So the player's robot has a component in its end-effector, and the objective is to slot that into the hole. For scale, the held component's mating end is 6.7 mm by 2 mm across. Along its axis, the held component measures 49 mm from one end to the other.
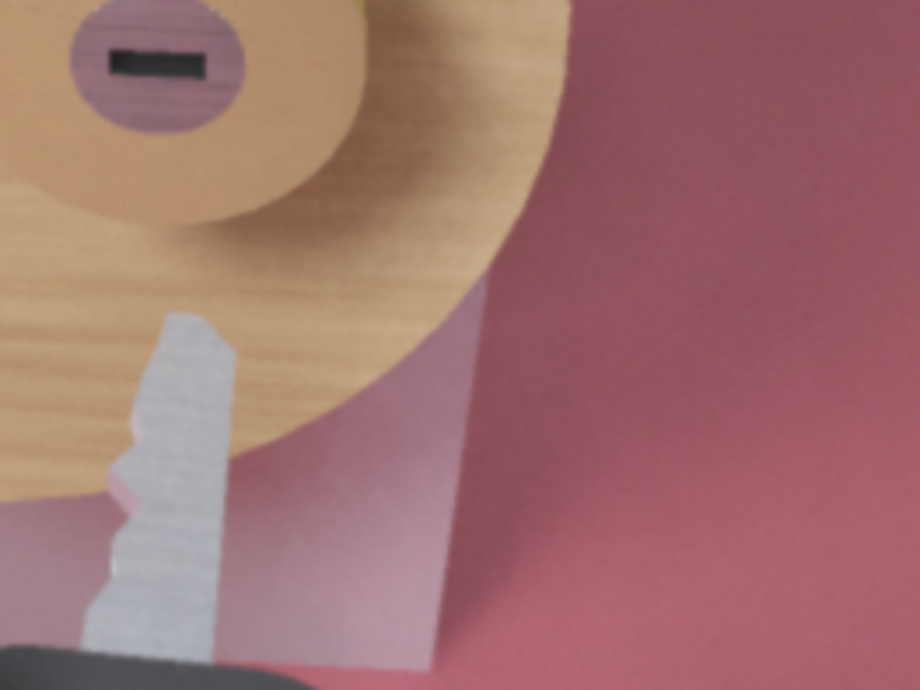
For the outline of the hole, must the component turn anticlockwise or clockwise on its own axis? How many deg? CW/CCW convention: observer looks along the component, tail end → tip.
Anticlockwise, 3 degrees
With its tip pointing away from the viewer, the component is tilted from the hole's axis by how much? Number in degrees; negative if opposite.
0
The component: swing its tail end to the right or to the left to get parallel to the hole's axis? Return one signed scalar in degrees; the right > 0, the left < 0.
1
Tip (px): (182, 325)
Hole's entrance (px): (157, 64)
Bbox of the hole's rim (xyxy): [108, 48, 207, 79]
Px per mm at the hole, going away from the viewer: 11.4
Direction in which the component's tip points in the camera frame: [0.06, -0.60, 0.80]
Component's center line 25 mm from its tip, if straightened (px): (158, 653)
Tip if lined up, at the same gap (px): (130, 323)
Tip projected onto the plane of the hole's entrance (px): (201, 65)
